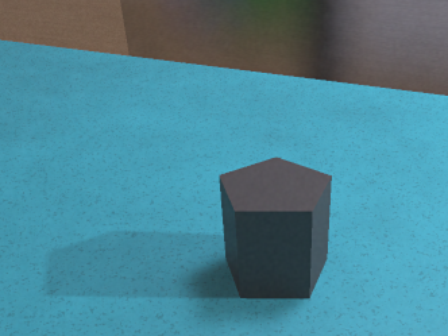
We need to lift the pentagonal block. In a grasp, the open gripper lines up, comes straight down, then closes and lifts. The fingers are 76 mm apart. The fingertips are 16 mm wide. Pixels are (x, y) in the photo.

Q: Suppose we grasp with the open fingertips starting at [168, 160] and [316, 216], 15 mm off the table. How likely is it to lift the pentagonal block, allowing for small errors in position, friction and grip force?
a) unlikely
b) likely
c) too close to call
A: a
